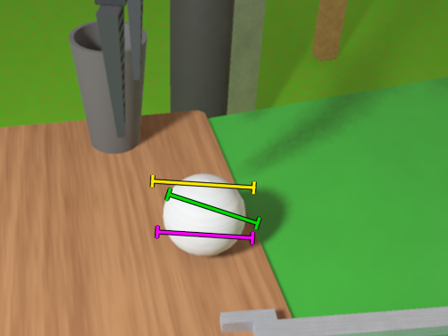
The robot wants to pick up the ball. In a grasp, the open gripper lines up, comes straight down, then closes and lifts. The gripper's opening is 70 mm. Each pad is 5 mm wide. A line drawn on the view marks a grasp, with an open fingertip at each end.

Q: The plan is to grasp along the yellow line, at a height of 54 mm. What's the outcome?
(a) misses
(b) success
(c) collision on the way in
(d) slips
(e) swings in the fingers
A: d
